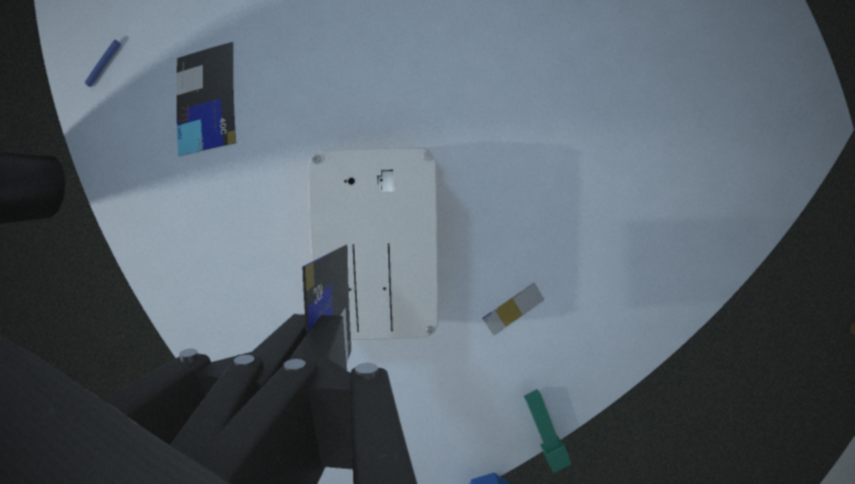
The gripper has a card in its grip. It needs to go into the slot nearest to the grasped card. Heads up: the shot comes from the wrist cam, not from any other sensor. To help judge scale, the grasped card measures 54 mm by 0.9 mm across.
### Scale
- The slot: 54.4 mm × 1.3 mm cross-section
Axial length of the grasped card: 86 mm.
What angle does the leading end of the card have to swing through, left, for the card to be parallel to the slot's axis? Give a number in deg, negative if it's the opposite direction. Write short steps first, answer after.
Leading end at [348, 298]
30 mm back along its center line: [339, 313]
If it were straight, that would be at [339, 317]
The difference has a component of 0.4 px left
At about 2.34 px/mm, that's 0.4 / 2.34 = 0.2 mm
Its back end leans asin(0.2 / 30) = 0° that way
Answer: 0
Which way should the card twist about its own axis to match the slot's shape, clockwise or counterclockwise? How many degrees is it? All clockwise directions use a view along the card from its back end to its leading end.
counterclockwise, 1 degree
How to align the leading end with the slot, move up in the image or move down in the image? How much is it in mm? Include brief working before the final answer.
Leading end at [348, 298], slot at [355, 289]
Gap along the axis ≈ 37.8 mm
Pushed straight in, it lands at [355, 282]
Its miss has a component of 7.1 px up in the image
Scale that way ≈ 1.64 px/mm
Offset = 7.1 / 1.64 = 4.3 mm
Answer: down, 4.3 mm
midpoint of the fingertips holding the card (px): [320, 347]
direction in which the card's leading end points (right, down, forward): [-0.08, -0.06, 1.00]
